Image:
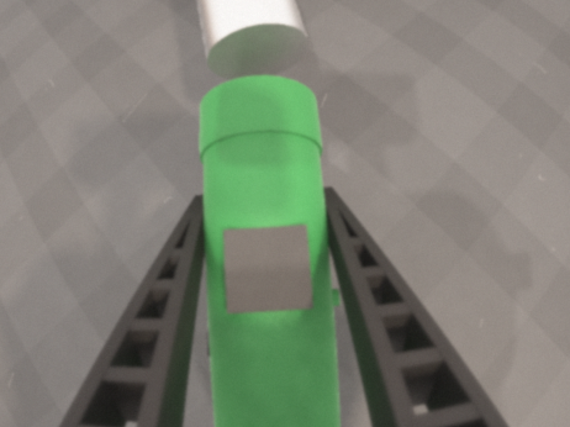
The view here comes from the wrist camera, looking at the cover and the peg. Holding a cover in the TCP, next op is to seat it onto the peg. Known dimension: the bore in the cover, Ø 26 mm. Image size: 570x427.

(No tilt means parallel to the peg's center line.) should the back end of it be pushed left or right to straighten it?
right
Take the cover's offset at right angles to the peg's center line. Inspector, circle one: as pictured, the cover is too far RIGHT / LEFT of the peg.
Left
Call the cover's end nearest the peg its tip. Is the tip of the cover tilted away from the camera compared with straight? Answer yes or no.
yes
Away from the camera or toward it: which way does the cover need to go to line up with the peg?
toward
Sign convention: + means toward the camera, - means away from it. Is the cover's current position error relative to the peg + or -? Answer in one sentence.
The error is -.
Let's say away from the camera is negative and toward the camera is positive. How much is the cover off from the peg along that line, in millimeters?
-8.1 mm
